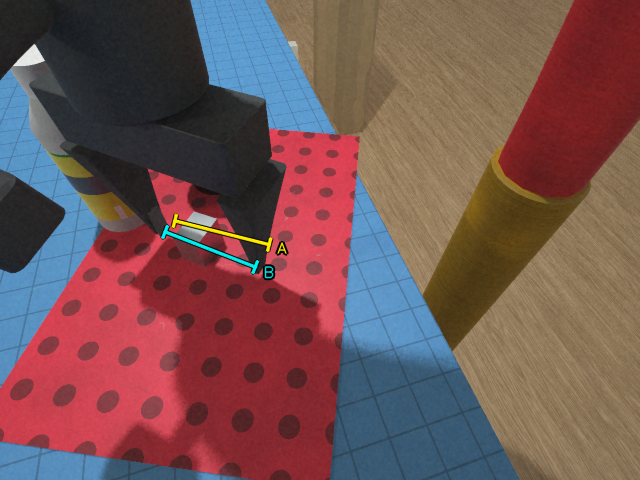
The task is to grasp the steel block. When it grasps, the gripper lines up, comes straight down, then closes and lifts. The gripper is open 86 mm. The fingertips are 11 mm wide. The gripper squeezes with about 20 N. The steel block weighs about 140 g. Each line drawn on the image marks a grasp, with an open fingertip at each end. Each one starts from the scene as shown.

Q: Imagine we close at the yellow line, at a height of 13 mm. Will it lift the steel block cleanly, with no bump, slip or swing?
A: Yes.

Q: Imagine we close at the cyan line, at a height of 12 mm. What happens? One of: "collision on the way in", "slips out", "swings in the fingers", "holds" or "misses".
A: holds
